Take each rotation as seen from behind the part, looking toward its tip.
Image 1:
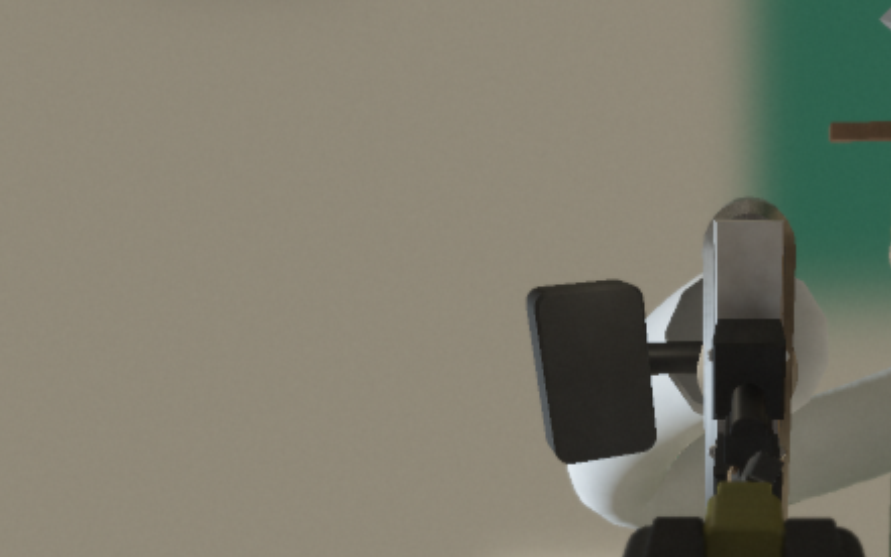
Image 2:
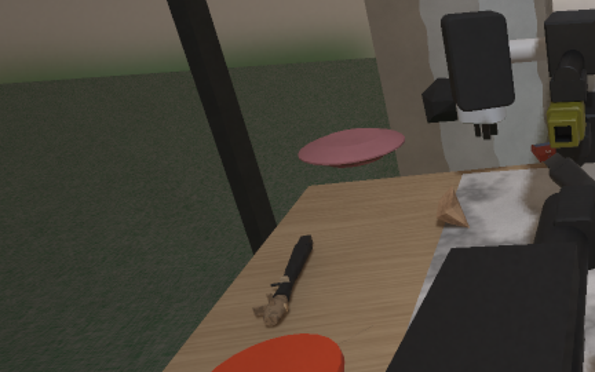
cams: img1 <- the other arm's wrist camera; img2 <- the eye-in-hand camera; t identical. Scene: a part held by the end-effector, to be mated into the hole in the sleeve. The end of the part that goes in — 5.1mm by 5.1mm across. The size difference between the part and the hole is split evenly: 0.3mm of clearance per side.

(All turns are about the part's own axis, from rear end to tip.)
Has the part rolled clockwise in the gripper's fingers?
No

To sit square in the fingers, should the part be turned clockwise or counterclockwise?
Clockwise
